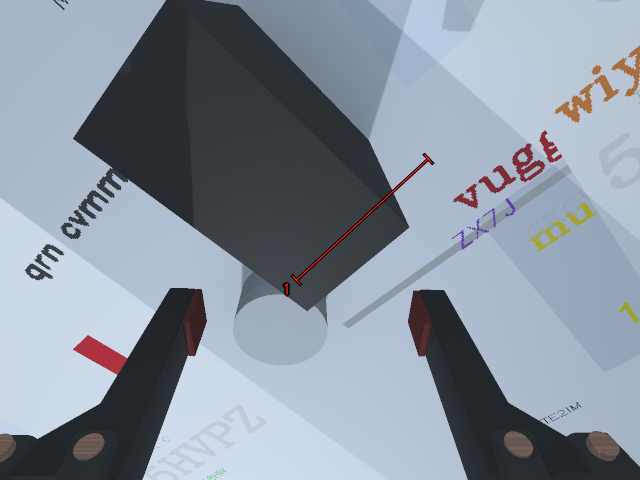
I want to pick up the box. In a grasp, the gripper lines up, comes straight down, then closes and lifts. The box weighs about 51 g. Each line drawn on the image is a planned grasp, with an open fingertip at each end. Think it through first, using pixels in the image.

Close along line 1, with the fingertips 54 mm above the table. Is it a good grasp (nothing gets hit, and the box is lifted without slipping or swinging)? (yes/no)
Open fingertips: (296, 280) and (428, 158)
Way in: clear.
The fingers overlap it by 26 mm from their tips.
Width at the pads: 36 mm
Once gripped, the pads press on it head-on.
Weight: about 51 g
Center of mass: (268, 139), 34 mm horizontally from the middle of where it's gripped
The pads can hold that.
Answer: yes
